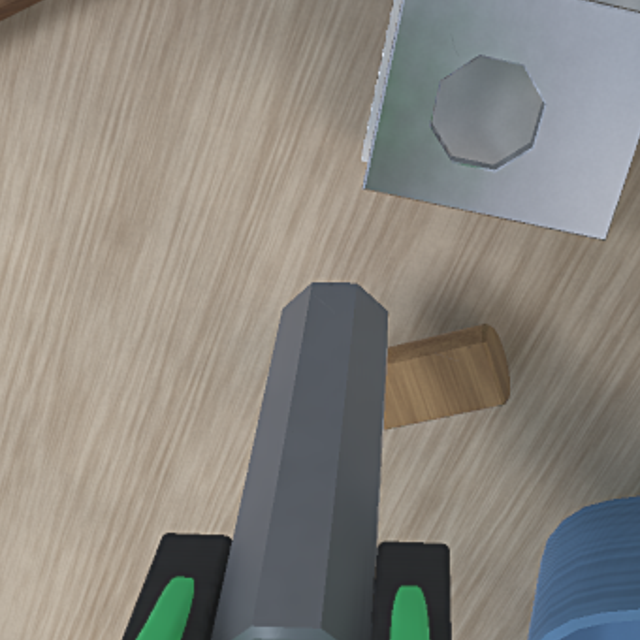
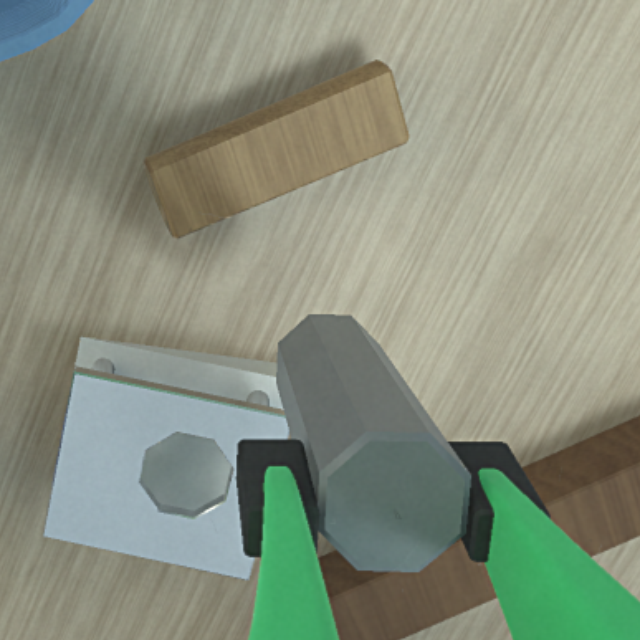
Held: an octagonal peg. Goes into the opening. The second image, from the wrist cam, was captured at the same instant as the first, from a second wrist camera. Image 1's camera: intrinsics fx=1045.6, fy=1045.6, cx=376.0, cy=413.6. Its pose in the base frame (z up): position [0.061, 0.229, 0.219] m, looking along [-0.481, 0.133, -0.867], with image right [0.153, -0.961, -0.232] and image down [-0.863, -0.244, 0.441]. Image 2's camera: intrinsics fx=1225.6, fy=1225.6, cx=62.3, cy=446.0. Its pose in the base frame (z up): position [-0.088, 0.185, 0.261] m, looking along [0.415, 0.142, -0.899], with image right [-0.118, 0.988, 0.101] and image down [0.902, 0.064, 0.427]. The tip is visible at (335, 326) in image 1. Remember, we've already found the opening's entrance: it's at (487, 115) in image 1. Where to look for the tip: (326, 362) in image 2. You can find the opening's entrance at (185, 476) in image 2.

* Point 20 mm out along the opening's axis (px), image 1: (497, 146)
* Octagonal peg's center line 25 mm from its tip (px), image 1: (324, 410)
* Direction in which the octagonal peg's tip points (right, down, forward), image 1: [0.04, -0.59, 0.81]
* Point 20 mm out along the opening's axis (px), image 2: (183, 518)
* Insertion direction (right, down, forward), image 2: [0.12, -0.39, 0.91]
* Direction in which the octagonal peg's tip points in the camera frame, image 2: [0.10, -0.29, 0.95]
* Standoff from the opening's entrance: 18.5 mm
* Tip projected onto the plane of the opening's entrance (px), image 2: (319, 331)
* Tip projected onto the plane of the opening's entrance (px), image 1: (341, 284)
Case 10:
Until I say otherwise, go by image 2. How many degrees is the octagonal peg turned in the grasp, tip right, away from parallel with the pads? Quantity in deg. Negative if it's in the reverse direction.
1
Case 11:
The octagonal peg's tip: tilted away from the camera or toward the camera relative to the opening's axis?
Away
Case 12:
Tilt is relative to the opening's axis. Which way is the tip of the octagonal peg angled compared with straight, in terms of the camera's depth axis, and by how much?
Away from the camera, 6°
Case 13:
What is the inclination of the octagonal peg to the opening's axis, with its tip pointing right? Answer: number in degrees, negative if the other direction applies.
-2
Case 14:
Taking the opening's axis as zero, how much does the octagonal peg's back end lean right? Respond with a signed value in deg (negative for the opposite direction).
2
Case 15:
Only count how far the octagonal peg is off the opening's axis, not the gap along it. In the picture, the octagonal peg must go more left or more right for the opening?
More left
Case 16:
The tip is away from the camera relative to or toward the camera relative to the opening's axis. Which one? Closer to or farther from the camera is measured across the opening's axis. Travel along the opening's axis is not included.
Toward
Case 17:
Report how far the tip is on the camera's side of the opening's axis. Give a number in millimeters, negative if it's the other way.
29.3
